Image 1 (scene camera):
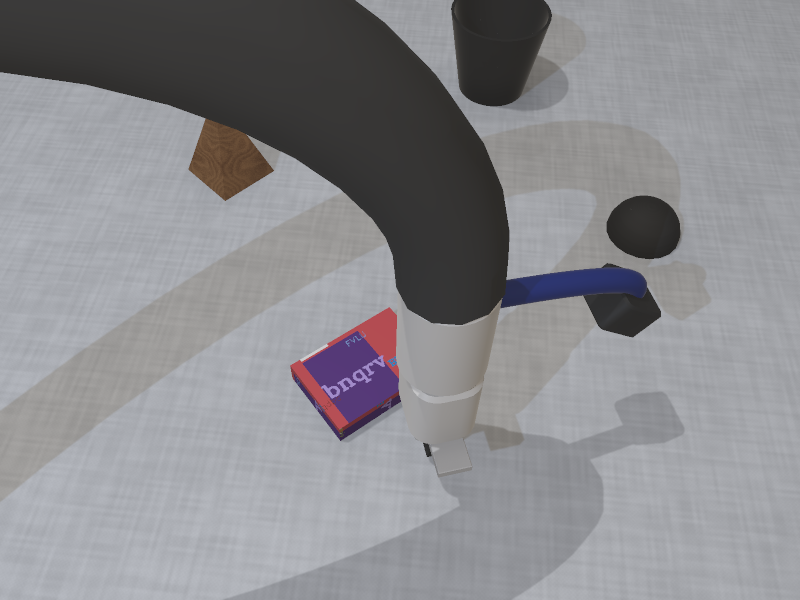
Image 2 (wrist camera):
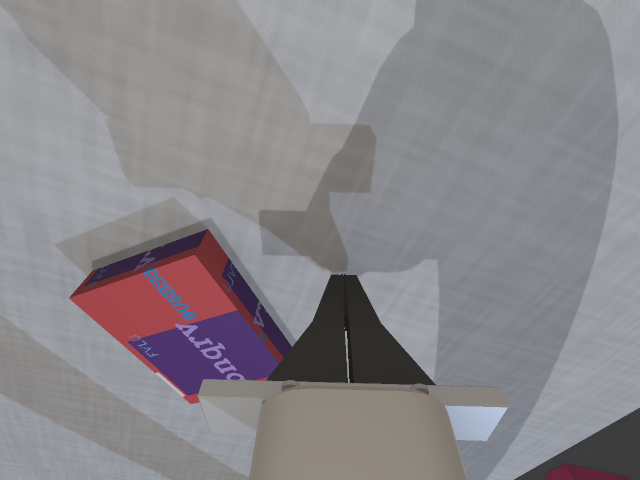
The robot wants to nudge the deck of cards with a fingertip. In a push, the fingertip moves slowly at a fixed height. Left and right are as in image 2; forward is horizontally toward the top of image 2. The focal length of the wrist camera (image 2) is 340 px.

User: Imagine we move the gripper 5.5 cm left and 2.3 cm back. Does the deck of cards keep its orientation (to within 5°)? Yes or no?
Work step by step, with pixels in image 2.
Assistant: The push goes from (343, 281) to (225, 315).
In image 2, it goes mostly left.
The center of mass is at (198, 329). Projected to the push's height, it's at (200, 323).
The push's line passes through the center of mass.
Pushing left, through the center of mass, slides it with almost no turn.
Answer: Yes
